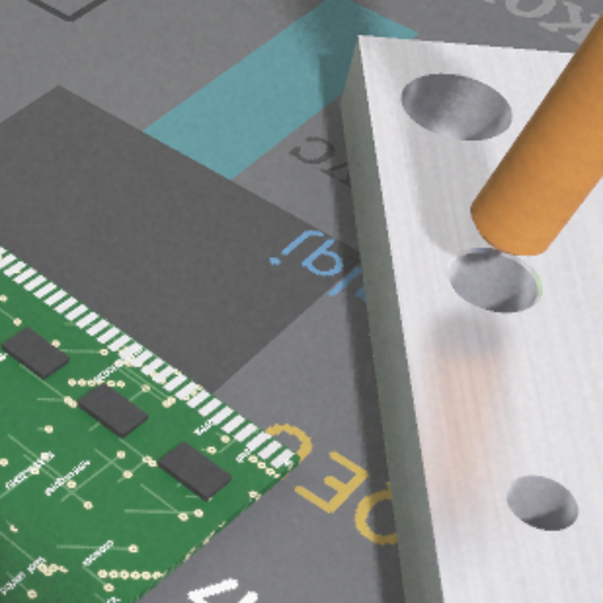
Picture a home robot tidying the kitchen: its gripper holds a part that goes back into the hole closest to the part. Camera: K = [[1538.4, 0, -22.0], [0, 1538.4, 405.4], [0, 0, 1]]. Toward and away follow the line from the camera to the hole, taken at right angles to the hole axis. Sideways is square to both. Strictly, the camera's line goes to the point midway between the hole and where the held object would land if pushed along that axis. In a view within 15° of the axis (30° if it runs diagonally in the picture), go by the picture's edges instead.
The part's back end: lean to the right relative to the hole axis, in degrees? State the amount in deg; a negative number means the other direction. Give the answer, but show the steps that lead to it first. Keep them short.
Lower end at (504, 232)
20 mm back along its center line: (588, 116)
If it were straight, that would be at (554, 106)
The difference has a component of 36.0 px to the right
At about 8.71 px/mm, that's 36.0 / 8.71 = 4.1 mm
Its back end leans asin(4.1 / 20) = 12° that way, so its lower end points to the left
So: 12
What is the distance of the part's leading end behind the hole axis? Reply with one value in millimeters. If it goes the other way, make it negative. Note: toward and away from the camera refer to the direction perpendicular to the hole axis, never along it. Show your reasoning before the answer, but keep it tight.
Lower end at (504, 232), hole at (493, 279)
Gap along the axis ≈ 8.5 mm
Pushed straight in, it lands at (485, 280)
Its miss has a component of 3.6 px toward the viewer
Scale that way ≈ 4.8 px/mm
Offset = 3.6 / 4.8 = 0.8 mm
So: -0.8
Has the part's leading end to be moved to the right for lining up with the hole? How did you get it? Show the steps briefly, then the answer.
Lower end at (504, 232), hole at (493, 279)
Gap along the axis ≈ 8.5 mm
Pushed straight in, it lands at (485, 280)
Its miss has a component of 7.2 px to the left
Scale that way ≈ 7.78 px/mm
Offset = 7.2 / 7.78 = 0.9 mm
So: Yes
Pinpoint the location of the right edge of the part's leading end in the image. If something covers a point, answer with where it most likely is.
(532, 247)
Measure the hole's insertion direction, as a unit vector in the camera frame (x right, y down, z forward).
[-0.04, 0.67, 0.74]
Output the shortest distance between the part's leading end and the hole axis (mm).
1.2 mm
